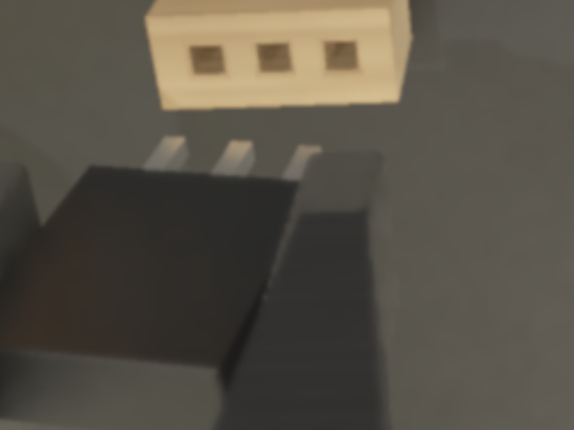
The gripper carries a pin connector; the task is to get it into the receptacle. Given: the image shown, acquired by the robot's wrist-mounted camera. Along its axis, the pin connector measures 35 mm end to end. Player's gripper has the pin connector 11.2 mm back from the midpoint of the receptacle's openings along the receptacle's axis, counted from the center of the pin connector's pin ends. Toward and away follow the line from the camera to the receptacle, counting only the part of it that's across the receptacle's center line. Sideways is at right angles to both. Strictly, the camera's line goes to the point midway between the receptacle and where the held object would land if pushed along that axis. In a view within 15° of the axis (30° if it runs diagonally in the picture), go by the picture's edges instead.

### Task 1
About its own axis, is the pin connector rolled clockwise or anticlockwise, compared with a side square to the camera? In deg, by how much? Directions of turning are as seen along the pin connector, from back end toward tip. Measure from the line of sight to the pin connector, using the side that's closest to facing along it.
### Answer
34° anticlockwise

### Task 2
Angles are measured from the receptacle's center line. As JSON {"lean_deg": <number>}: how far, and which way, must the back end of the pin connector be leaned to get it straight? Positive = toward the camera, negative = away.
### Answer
{"lean_deg": 7}

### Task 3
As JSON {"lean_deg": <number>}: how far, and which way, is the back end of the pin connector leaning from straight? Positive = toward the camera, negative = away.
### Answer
{"lean_deg": -7}

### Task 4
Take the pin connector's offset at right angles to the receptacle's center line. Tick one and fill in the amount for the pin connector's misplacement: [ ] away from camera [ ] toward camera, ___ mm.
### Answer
Away from camera, 5.5 mm

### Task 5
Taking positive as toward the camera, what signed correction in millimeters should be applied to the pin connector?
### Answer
+5.5 mm

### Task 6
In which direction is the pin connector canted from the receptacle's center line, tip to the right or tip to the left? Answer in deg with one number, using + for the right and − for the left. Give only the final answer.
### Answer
+7

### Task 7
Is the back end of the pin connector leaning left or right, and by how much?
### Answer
Left, 7°

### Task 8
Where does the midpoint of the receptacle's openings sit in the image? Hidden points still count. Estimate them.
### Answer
x=273, y=59

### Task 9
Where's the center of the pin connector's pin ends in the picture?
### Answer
x=243, y=150

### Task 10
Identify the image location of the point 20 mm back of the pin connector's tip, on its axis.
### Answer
x=167, y=273

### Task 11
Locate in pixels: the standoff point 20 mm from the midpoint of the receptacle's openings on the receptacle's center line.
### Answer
x=234, y=155

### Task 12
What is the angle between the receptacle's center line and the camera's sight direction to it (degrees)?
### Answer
32

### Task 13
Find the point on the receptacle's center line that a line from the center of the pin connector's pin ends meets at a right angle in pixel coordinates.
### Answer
x=253, y=110
